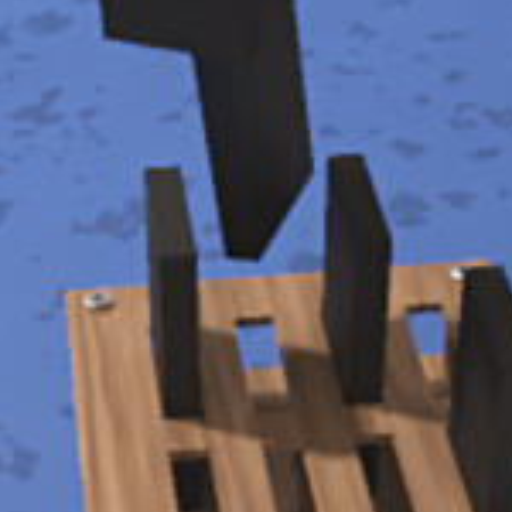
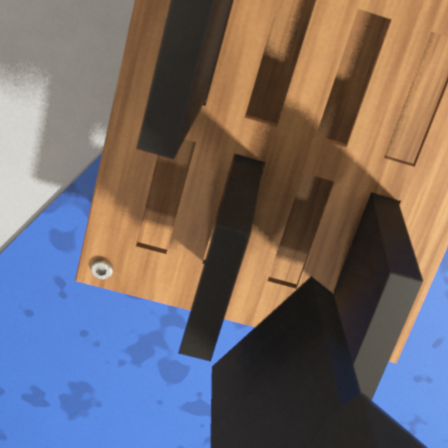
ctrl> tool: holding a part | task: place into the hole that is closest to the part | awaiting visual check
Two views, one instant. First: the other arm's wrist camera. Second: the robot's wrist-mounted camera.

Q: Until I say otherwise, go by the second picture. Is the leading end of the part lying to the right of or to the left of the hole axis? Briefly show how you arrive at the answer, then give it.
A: Tip at x=271, y=329, hole at x=299, y=232
Gap along the axis ≈ 22.2 mm
Pushed straight in, it lands at x=277, y=266
Its miss has a component of 20.7 px left
Scale that way ≈ 4.57 px/mm
Offset = 20.7 / 4.57 = 4.5 mm
Answer: Left
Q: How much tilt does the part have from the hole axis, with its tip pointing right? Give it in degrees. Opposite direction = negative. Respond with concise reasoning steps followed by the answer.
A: Tip at x=271, y=329
20 mm back along its center line: x=281, y=413
If it were straight, that would be at x=264, y=410
The difference has a component of 16.8 px right
At about 6.36 px/mm, that's 16.8 / 6.36 = 2.6 mm
Its back end leans asin(2.6 / 20) = 7° that way, so its tip points left
Answer: -7
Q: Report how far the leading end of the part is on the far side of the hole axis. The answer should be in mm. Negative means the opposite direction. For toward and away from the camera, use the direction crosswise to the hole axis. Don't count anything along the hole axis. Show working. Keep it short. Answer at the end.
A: The second picture: tip at x=271, y=329, hole at x=299, y=232
The first picture: tip at x=271, y=215, hole at x=263, y=363
Let g be the gap along the axis, d the offset away from the second picture's camera, and s the offset to the right in the second picture
s ≈ -4.5 mm
In the second picture it looks 18.0 mm out along the axis: 0.48 g + 0.88 d + 0.03 s = 18.0
In the first picture it looks 23.7 mm out along the axis: 0.82 g + 0.53 d - 0.21 s = 23.7
Solving: g = 22.3 mm, d = 8.5 mm
Answer: 8.5
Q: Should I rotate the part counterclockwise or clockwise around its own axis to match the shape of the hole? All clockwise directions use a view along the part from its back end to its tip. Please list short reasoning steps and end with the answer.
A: Across its tip, its midline runs from x=223, y=373 to x=322, y=284
Matched to the hole, that would run from x=252, y=384 to x=292, y=270
So it's rolled about 28° clockwise
Answer: Counterclockwise
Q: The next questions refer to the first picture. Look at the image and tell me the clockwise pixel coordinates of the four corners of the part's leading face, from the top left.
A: x=281, y=170, x=314, y=172, x=259, y=263, x=224, y=260
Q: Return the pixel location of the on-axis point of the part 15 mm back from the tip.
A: x=259, y=132
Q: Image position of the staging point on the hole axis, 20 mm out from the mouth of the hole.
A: x=264, y=259
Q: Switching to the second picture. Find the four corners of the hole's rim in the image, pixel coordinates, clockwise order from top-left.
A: x=303, y=172, x=334, y=181, x=296, y=288, x=267, y=281
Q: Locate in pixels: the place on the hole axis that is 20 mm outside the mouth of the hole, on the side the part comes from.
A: x=298, y=285
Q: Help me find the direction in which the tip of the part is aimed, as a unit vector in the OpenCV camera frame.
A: [-0.13, -0.36, 0.92]
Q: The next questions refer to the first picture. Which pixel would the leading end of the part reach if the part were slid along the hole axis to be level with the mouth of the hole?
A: x=269, y=330
